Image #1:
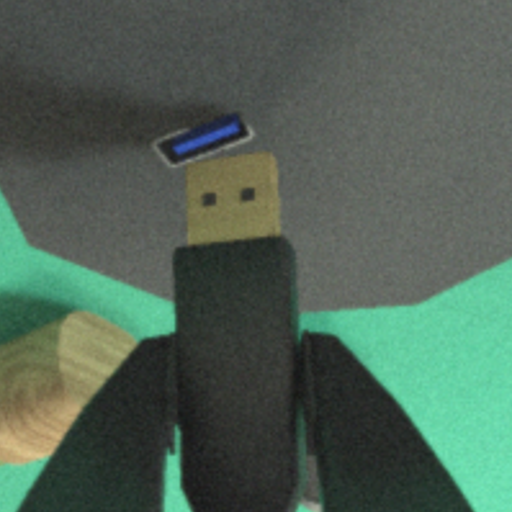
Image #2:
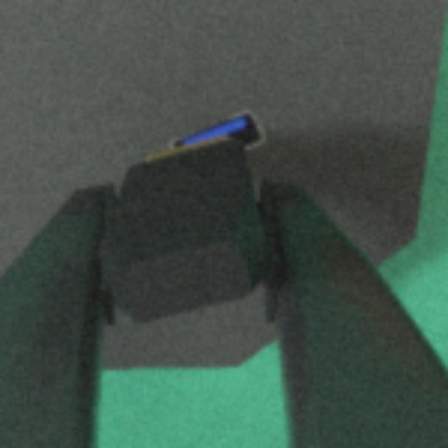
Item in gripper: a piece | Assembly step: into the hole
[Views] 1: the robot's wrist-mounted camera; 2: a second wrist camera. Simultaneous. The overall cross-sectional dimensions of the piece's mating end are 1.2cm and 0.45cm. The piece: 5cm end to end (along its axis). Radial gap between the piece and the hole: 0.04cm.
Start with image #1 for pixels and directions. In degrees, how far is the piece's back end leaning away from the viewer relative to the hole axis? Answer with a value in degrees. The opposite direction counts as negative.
20
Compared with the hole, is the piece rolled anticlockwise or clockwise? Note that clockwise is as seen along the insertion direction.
Clockwise
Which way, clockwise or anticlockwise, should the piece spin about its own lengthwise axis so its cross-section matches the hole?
Anticlockwise
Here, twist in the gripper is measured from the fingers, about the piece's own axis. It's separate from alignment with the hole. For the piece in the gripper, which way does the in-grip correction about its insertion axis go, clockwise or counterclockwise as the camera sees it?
clockwise
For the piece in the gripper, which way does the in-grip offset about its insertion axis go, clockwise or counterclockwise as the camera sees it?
counterclockwise
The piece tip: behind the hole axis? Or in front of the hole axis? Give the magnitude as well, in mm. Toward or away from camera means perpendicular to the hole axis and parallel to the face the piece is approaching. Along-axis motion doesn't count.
0.2 mm in front
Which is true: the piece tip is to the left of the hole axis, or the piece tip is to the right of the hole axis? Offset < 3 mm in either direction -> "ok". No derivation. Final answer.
Right
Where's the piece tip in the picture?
(230, 162)
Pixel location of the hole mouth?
(202, 139)
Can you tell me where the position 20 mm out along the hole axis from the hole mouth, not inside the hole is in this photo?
(208, 259)
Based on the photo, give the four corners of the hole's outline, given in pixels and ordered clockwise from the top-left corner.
(153, 143), (236, 111), (251, 135), (172, 165)
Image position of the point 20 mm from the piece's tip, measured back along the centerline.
(236, 306)
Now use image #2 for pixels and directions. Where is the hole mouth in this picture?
(217, 141)
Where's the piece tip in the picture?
(191, 158)
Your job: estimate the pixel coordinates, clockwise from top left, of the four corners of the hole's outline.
(170, 143), (249, 111), (263, 139), (185, 169)
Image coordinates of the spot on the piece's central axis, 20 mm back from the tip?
(189, 195)
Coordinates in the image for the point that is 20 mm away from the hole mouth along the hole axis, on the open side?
(217, 222)
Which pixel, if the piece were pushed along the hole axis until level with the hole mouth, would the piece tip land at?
(192, 142)
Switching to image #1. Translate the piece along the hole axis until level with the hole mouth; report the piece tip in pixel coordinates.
(229, 137)
